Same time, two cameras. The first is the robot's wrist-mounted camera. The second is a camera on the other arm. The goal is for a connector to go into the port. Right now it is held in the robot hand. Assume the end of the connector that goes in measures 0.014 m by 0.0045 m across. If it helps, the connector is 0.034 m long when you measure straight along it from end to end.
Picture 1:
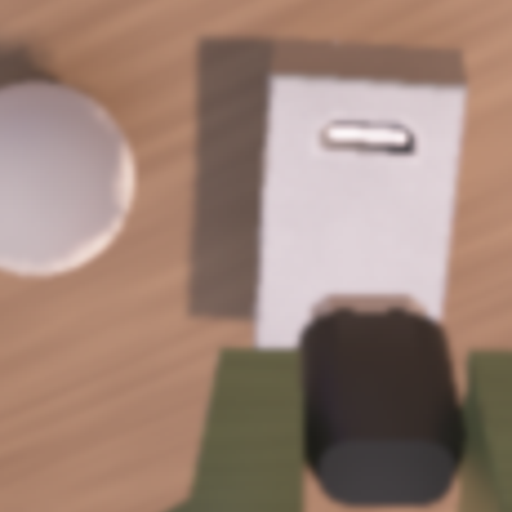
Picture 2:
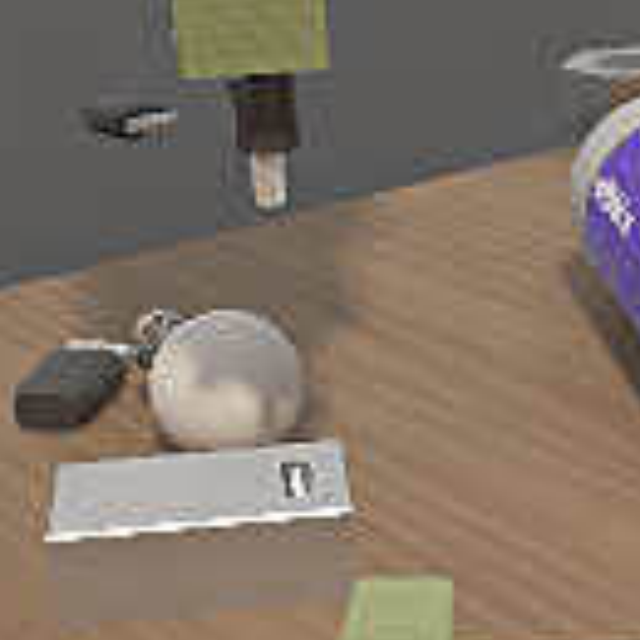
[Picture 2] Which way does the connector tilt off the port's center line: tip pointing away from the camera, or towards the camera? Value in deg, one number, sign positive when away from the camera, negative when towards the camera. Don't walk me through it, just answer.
3
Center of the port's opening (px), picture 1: (367, 137)
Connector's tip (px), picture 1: (368, 309)
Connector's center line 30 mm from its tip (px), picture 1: (384, 452)
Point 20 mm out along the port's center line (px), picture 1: (368, 194)
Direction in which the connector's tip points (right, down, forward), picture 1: [0.01, -0.40, 0.92]
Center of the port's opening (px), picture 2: (297, 478)
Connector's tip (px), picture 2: (269, 193)
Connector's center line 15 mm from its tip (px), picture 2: (262, 103)
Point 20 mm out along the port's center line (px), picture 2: (288, 369)
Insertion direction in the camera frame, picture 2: [0.04, 0.93, 0.36]
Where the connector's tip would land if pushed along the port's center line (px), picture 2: (292, 478)
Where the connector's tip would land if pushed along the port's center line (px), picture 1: (366, 141)
